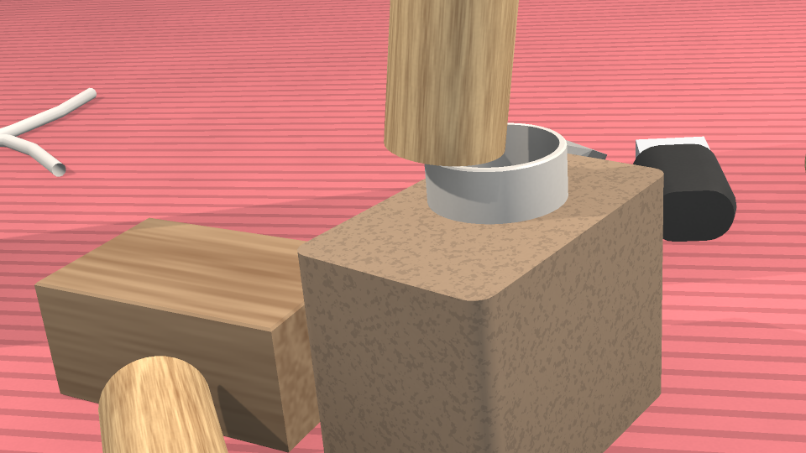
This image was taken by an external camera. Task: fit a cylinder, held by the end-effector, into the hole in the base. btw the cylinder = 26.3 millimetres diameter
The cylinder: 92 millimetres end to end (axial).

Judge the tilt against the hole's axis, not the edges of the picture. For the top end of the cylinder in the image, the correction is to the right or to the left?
left
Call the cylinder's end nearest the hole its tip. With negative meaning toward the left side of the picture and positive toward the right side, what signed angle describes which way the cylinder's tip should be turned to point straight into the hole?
+7.6°
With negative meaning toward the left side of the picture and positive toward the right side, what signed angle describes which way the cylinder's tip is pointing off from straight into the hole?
-7.6°
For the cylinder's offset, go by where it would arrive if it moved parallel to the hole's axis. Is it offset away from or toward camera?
Toward
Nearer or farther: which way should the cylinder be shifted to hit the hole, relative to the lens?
Farther
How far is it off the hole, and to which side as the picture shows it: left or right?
10.9 mm to the left
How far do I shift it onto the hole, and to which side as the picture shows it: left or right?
10.9 mm to the right
